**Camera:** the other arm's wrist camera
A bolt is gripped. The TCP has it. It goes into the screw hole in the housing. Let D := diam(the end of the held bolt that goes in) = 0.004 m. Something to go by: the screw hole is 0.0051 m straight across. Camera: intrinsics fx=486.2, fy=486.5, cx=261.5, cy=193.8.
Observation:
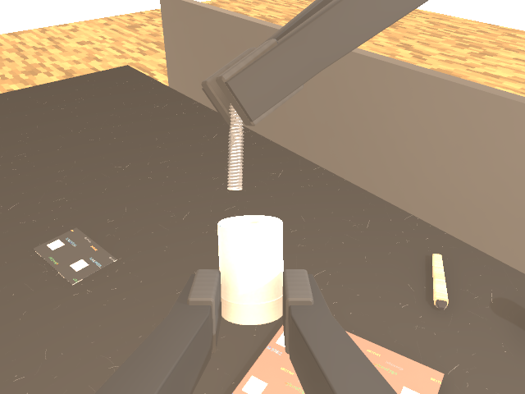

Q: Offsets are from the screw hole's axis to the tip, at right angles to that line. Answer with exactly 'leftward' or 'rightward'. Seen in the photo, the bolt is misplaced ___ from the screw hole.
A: leftward

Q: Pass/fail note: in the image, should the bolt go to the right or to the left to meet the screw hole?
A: To the right

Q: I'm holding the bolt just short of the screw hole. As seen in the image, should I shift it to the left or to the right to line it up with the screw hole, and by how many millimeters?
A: To the right, 4 mm

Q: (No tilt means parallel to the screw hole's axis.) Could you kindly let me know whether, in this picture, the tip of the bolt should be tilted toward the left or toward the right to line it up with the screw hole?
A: The tip should be tilted toward the right.

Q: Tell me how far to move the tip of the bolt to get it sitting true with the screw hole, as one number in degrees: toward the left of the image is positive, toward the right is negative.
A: -3°

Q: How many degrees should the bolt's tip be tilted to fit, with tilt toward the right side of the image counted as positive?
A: 3°

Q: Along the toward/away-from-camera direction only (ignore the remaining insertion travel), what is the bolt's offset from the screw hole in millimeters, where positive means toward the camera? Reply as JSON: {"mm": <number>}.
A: {"mm": -4}

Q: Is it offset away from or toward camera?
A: Away
